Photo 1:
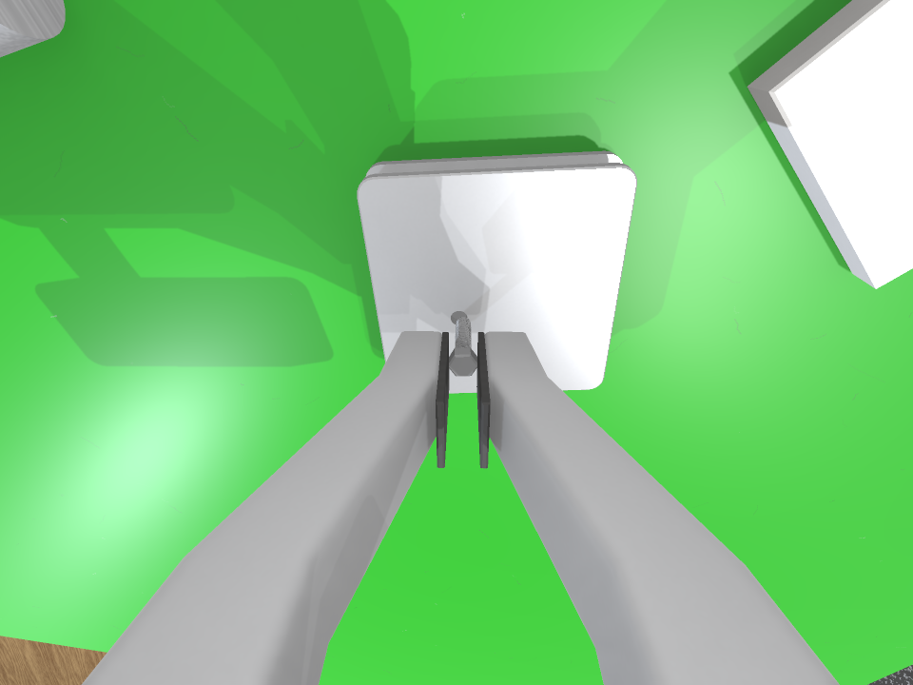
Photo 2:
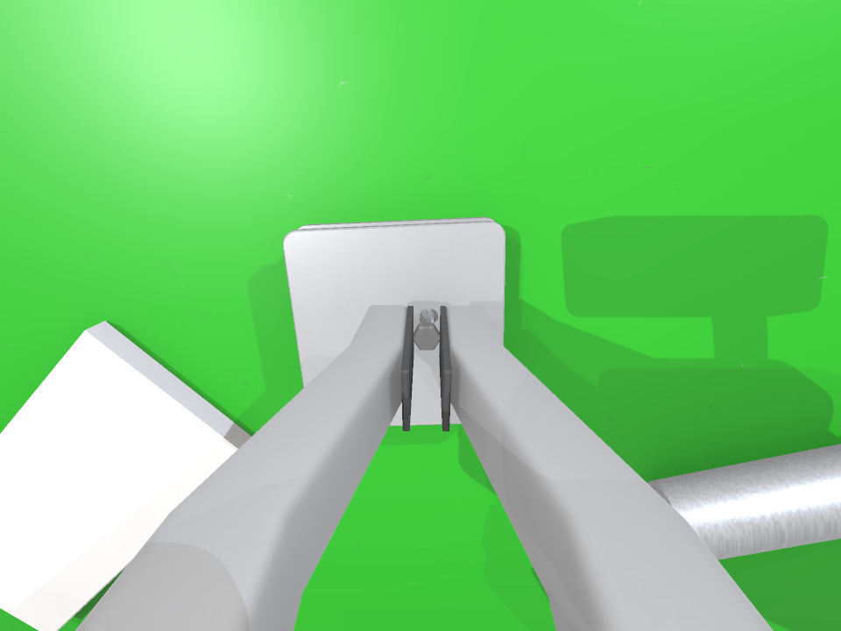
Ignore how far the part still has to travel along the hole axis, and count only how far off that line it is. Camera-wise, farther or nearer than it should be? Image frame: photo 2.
Nearer

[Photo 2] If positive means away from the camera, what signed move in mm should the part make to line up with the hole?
+1 mm

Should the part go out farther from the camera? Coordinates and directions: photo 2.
Yes

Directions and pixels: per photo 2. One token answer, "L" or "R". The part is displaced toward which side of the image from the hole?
L

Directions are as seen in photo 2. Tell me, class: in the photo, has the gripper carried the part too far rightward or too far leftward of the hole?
It has carried it too far leftward.
